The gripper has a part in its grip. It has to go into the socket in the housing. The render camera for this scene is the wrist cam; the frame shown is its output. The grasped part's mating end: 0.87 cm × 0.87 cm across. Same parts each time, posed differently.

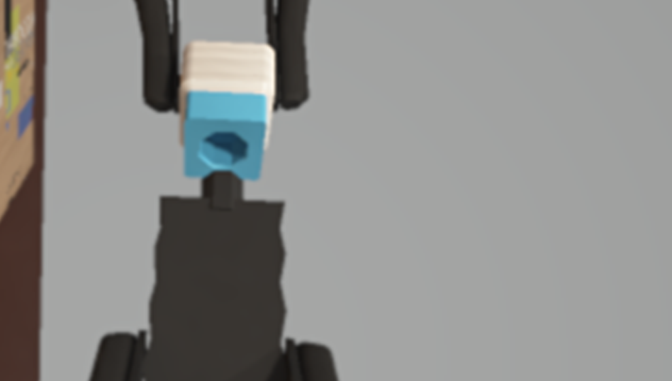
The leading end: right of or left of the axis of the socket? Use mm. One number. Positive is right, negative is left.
0.0
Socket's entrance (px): [223, 150]
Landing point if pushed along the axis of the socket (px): [223, 150]
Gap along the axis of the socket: 9.9 mm

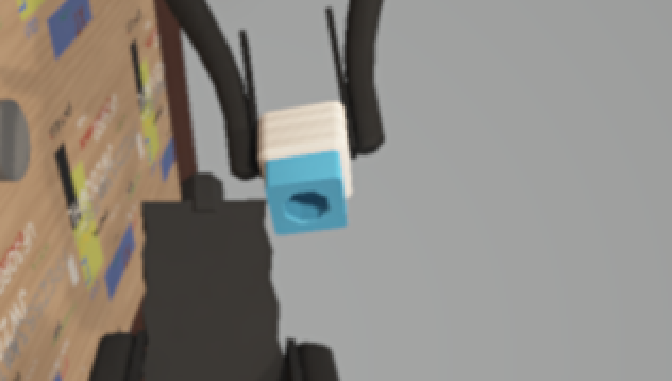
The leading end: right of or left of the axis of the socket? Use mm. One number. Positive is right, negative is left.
-23.0
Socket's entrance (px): [307, 207]
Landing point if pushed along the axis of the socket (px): [203, 155]
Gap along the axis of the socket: 9.2 mm

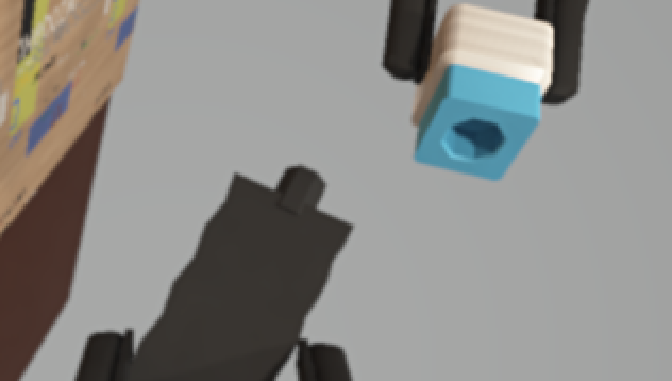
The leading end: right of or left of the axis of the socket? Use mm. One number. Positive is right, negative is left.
-29.7
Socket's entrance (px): [473, 141]
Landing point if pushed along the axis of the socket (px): [309, 161]
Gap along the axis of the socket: 4.9 mm

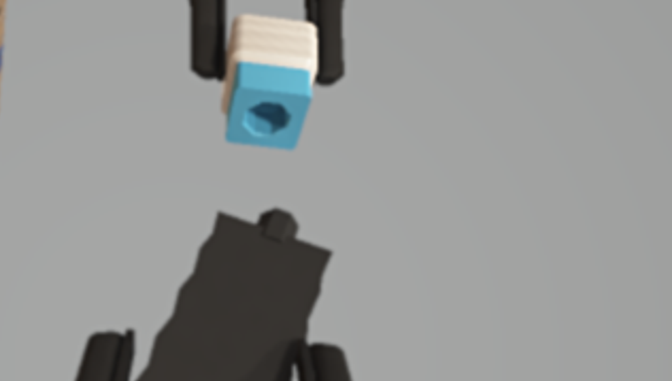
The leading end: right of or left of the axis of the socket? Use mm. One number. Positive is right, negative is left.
+2.7
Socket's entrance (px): [266, 119]
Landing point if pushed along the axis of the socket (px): [278, 128]
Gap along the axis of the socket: 28.6 mm

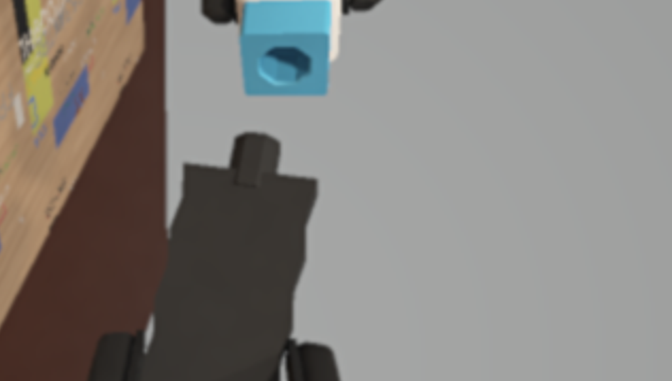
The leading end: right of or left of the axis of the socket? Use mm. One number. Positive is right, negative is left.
-3.7
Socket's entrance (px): [284, 66]
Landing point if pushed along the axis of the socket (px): [266, 65]
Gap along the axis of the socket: 18.6 mm

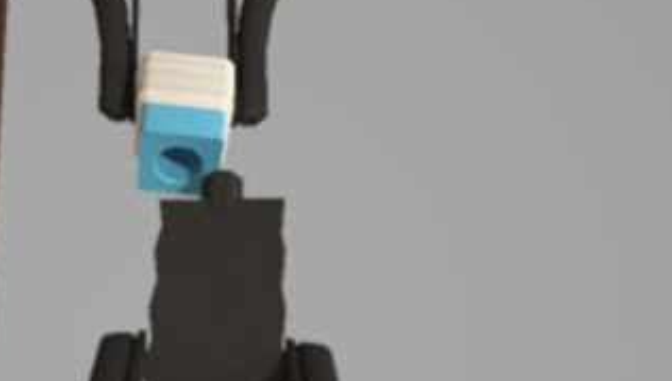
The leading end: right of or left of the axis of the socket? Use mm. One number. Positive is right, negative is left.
+9.4
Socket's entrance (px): [178, 165]
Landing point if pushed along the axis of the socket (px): [223, 174]
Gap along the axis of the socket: 3.0 mm

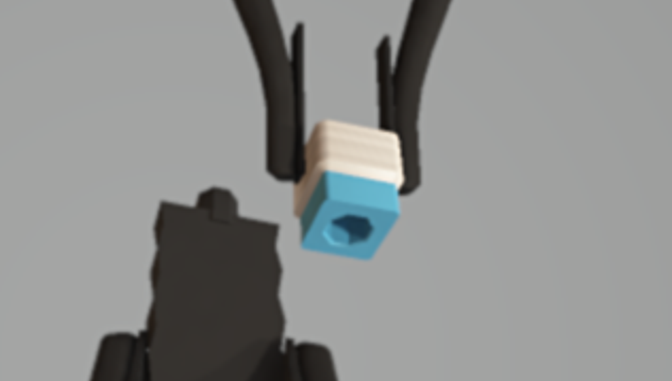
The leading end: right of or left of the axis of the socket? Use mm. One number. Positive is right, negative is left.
-28.4
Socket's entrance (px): [348, 231]
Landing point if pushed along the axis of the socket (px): [216, 200]
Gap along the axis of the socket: 0.7 mm

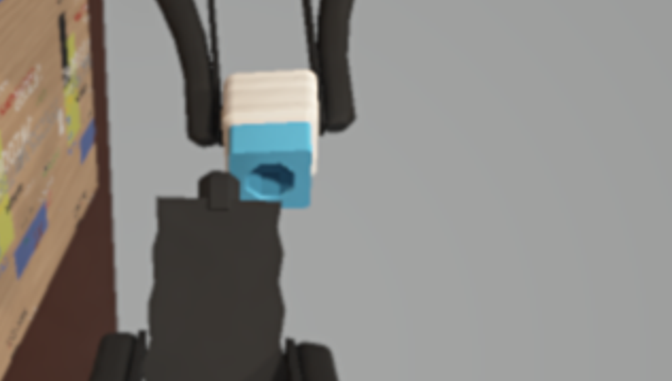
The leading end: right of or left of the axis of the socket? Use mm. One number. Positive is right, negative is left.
-10.8
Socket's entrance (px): [270, 181]
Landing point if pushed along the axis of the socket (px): [219, 174]
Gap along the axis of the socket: 3.0 mm
